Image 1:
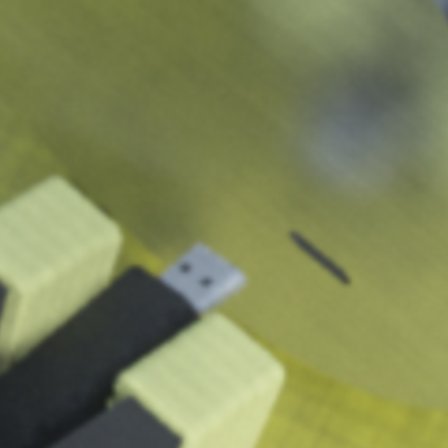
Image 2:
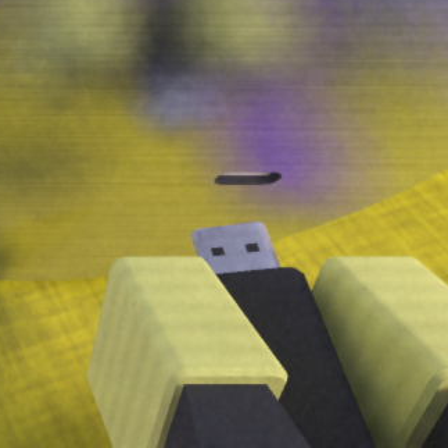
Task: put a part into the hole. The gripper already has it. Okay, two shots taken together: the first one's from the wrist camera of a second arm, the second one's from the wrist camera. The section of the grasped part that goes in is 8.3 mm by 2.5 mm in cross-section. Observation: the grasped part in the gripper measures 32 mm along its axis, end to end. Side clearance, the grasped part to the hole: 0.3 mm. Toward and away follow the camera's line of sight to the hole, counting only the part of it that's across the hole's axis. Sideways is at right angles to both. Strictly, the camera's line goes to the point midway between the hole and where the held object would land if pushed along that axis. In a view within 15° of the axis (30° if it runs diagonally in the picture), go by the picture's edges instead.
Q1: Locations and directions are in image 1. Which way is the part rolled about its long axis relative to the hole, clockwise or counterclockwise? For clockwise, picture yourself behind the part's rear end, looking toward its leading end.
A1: Counterclockwise

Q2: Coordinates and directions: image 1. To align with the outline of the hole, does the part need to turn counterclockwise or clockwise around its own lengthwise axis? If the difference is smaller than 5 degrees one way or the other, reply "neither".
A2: Clockwise

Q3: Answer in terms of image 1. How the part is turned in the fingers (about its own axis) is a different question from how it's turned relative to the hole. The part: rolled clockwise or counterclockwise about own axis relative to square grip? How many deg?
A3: Counterclockwise, 25 degrees

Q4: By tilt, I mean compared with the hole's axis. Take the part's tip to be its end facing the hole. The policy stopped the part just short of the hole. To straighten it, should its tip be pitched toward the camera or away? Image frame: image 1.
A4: Its tip should be pitched away from the camera.

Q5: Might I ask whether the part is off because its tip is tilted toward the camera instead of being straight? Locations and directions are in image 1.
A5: Yes

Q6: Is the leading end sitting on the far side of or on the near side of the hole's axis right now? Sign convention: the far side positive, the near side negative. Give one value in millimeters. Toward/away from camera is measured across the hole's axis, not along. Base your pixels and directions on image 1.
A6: 0.8

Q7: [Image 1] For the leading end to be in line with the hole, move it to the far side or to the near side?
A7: Near side

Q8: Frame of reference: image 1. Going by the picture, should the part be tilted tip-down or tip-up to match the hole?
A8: tip-up

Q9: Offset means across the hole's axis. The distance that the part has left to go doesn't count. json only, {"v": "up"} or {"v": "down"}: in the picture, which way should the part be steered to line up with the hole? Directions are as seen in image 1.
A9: {"v": "down"}

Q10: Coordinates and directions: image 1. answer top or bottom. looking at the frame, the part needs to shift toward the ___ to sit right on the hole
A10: bottom
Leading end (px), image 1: x=222, y=263
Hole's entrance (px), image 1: x=319, y=257
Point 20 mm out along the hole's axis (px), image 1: x=192, y=382
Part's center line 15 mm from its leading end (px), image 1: x=118, y=351
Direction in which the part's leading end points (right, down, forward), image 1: [0.73, -0.65, 0.19]
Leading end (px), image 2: x=226, y=228
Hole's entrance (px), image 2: x=247, y=178
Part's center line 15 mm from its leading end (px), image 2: x=269, y=355
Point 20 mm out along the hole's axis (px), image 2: x=319, y=330
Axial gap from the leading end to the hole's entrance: 8.2 mm
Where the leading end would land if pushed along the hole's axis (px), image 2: x=202, y=173
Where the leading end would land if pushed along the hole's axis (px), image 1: x=274, y=213

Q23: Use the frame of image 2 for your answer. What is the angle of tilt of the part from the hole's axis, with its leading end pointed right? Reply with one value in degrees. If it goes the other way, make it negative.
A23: 4

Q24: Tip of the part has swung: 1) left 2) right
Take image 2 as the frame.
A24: 2

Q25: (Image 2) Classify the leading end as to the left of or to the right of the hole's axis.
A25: Left
